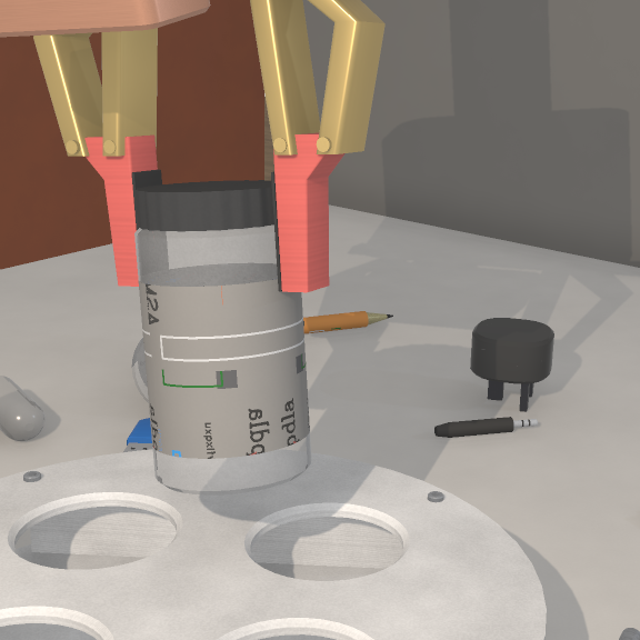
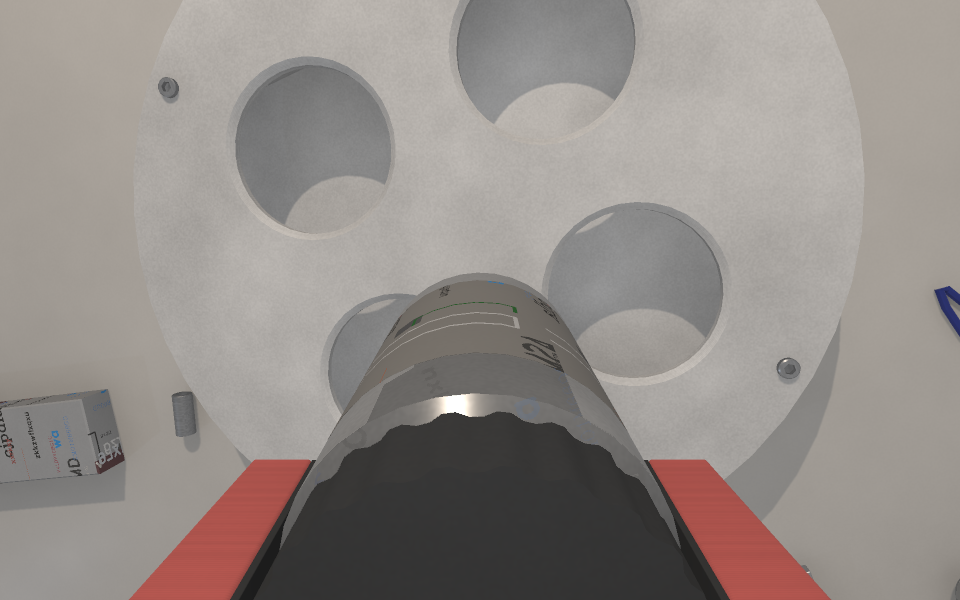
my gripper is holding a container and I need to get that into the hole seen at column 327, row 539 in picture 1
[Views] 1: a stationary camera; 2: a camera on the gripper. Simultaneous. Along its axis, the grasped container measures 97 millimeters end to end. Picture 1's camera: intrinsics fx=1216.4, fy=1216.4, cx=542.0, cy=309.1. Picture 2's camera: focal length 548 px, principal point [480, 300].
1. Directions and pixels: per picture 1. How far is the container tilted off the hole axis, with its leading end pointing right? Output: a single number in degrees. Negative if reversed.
4
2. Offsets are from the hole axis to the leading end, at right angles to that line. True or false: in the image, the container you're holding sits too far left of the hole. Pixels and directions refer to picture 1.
True
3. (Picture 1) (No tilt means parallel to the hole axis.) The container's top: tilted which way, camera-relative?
Away from the camera.
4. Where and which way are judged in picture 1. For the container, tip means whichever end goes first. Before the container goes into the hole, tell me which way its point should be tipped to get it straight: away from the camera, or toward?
Away
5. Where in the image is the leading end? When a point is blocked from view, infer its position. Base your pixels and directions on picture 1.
[234, 472]
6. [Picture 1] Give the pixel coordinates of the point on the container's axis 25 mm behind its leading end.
[229, 400]
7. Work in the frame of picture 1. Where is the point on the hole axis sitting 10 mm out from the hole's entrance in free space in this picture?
[328, 513]
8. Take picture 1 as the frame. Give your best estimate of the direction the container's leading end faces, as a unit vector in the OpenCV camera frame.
[0.03, 0.98, 0.18]
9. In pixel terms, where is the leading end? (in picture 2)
[480, 363]
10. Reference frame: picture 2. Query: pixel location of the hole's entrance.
[401, 378]
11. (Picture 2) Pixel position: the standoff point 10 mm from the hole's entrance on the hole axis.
[393, 387]
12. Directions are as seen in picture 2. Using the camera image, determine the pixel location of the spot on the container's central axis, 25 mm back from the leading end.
[480, 399]
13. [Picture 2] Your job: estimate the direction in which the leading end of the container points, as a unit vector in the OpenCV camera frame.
[0.00, -0.22, 0.97]
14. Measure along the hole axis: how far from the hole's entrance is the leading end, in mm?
24.3 mm
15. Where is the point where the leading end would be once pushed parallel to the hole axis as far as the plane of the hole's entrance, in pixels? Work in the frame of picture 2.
[490, 343]
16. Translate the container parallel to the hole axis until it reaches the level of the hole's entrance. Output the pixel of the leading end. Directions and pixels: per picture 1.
[235, 536]
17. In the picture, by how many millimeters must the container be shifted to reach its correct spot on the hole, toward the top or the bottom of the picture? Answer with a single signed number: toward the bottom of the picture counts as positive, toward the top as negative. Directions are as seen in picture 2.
+12.5 mm
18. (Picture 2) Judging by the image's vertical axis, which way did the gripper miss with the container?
Up
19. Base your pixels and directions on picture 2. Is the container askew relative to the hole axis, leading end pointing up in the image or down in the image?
up
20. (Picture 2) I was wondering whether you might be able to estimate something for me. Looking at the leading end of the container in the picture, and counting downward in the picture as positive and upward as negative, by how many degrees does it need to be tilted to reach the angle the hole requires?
+5°
